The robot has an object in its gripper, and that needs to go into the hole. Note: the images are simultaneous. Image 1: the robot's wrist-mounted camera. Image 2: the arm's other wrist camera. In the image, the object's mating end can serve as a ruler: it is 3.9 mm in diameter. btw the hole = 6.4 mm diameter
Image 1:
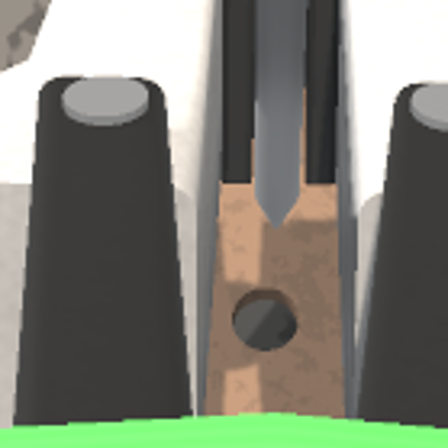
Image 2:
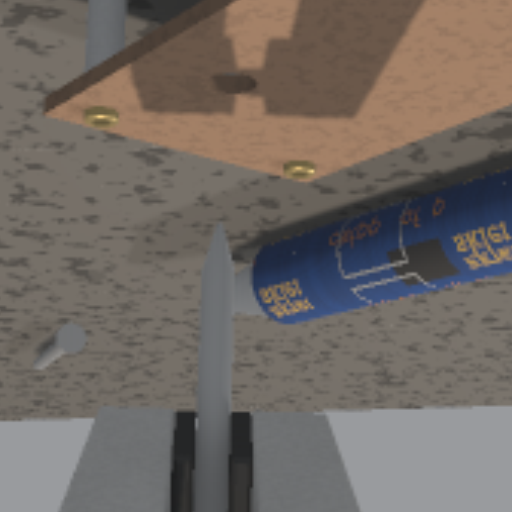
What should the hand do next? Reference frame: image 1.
It's lined up and straight, so push it straight in.
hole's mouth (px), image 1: (265,318)
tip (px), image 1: (275,225)
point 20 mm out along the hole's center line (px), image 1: (266,212)
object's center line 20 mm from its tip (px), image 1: (279,102)
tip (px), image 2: (220,223)
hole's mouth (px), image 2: (231,83)
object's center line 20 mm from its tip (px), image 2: (214,391)
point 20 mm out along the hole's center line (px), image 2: (226,243)
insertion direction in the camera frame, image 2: [0.03, -0.97, 0.24]
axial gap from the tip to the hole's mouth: 18 mm
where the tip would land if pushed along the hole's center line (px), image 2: (224,83)
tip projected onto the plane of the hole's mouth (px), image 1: (274,318)
